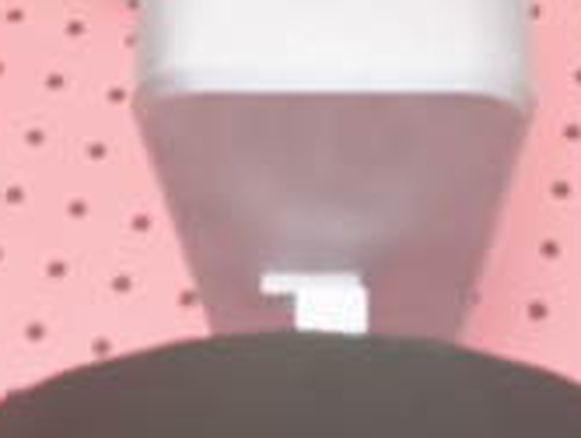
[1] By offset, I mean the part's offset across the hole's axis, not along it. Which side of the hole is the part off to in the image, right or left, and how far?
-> Right, 3 mm

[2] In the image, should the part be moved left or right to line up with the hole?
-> Left

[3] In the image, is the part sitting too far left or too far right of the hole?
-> Right

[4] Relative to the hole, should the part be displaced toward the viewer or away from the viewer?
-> Away from the viewer

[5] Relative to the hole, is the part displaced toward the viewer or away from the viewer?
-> Toward the viewer
